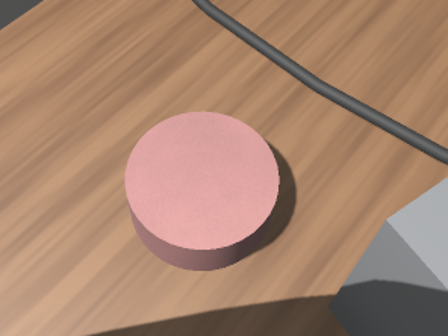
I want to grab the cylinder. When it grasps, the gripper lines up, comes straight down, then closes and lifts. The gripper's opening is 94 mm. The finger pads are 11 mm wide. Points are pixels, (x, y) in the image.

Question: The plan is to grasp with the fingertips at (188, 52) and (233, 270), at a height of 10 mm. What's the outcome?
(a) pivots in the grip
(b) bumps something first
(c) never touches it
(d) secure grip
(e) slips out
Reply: d
